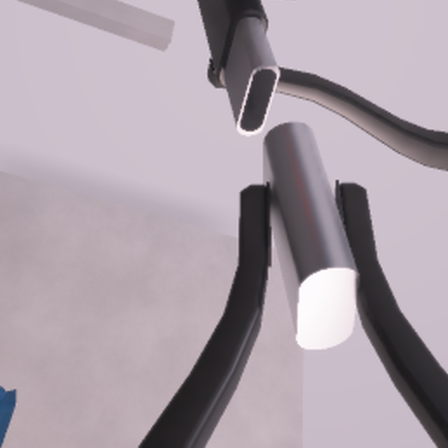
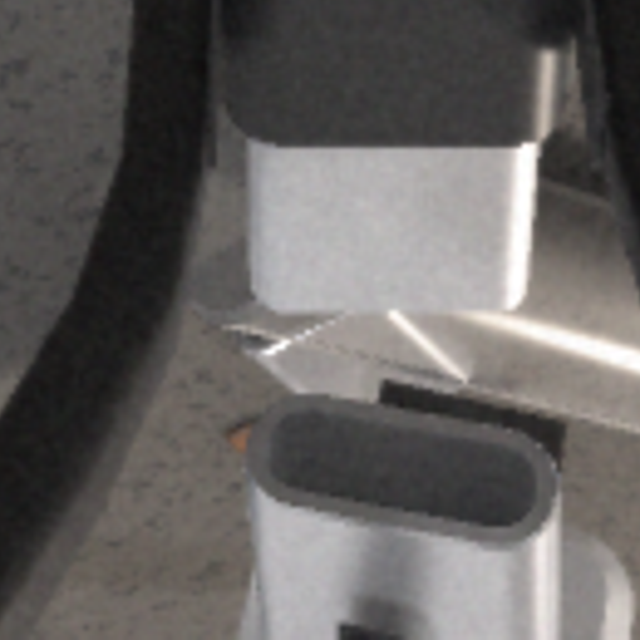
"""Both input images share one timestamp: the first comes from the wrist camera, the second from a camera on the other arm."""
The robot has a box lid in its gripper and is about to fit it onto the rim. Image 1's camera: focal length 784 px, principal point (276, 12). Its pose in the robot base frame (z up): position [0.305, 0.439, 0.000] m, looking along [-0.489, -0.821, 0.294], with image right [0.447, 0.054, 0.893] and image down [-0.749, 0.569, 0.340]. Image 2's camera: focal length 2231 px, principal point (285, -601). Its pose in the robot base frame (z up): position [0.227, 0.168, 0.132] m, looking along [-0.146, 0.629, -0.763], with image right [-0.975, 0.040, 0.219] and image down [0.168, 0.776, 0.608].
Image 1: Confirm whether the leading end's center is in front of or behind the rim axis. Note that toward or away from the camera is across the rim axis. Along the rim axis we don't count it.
Behind
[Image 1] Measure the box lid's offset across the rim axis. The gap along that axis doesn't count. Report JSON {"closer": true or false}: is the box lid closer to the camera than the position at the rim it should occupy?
{"closer": false}
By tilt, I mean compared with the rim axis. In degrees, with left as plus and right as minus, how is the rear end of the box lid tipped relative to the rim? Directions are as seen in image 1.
+2°
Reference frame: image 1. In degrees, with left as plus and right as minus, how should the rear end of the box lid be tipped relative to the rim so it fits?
-2°
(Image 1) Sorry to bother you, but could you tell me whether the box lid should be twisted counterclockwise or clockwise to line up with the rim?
Clockwise
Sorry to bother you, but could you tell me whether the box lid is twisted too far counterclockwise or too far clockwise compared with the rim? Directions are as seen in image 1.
Counterclockwise
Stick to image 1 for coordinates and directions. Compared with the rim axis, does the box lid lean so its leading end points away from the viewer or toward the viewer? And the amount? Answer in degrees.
3° toward
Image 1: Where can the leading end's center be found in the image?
(287, 163)
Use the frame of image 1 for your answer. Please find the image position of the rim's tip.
(257, 101)
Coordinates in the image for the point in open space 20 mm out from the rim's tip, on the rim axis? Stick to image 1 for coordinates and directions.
(278, 169)
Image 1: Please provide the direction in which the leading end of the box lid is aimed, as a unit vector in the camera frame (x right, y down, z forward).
[-0.19, -0.60, 0.78]
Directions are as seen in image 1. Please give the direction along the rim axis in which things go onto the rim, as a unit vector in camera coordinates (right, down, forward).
[-0.22, -0.56, 0.80]
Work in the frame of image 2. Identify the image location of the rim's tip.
(388, 276)
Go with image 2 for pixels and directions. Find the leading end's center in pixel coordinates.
(400, 466)
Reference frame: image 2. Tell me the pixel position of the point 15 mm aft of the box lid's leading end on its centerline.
(406, 588)
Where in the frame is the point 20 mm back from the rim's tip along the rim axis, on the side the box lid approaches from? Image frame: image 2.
(382, 457)
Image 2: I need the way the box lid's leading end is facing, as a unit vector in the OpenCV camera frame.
[-0.06, -0.86, -0.51]
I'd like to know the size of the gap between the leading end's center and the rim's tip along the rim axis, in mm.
17
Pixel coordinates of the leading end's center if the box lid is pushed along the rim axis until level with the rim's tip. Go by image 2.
(406, 309)
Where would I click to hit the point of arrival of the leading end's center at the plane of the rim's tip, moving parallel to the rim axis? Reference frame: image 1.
(268, 105)
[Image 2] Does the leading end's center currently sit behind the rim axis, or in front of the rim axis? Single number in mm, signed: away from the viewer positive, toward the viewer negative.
-3
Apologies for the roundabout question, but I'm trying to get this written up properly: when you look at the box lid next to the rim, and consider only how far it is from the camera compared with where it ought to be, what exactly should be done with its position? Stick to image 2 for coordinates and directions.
Move it farther from the camera
